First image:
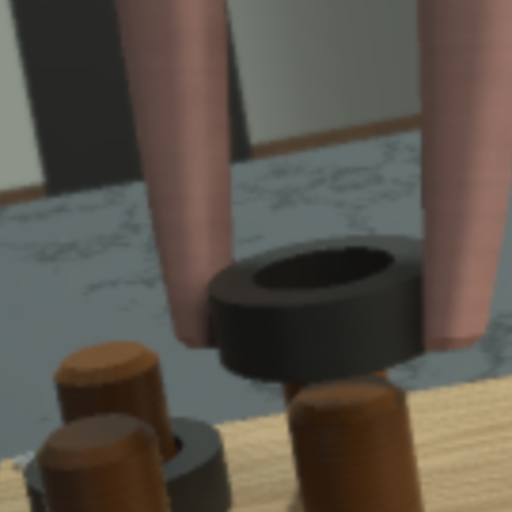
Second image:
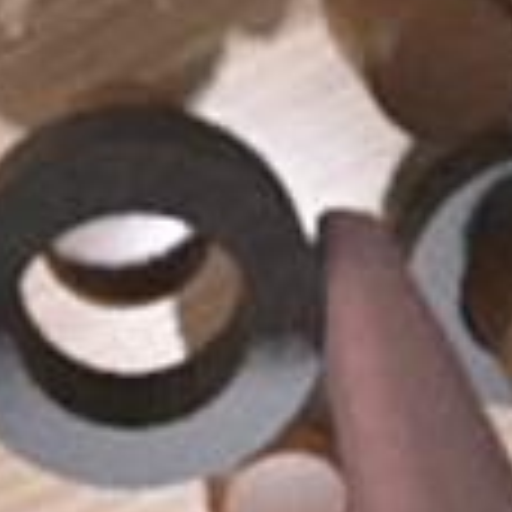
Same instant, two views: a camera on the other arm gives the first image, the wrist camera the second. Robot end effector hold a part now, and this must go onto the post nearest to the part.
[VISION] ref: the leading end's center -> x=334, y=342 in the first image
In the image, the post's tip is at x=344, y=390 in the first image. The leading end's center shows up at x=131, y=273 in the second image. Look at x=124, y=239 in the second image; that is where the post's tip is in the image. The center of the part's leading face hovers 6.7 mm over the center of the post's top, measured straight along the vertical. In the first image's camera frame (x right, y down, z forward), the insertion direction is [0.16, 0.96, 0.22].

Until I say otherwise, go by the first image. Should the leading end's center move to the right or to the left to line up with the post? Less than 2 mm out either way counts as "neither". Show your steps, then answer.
Leading end at x=334, y=342, post at x=344, y=390
Gap along the axis ≈ 6.7 mm
Pushed straight on, it lands at x=341, y=388
Its miss has a component of 2.0 px to the left
Scale that way ≈ 7.31 px/mm
Offset = 2.0 / 7.31 = 0.3 mm
Answer: neither
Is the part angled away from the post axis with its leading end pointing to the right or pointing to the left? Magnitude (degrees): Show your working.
Leading end at x=334, y=342
10 mm back along its center line: x=323, y=273
If it were straight, that would be at x=323, y=273
The difference has a component of 0.0 px to the right
At about 7.4 px/mm, that's 0.0 / 7.4 = 0.0 mm
Its back end leans asin(0.0 / 10) = 0° that way
Answer: 0°
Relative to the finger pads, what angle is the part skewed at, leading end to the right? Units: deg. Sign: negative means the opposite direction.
0
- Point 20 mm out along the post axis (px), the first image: x=322, y=250
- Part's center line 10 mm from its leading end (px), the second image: x=133, y=324
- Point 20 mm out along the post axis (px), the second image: x=126, y=337
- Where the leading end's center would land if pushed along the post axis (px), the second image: x=130, y=244
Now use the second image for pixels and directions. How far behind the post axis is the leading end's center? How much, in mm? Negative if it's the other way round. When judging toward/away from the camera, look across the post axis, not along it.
0.5
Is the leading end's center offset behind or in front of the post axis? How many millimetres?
0.5 mm behind
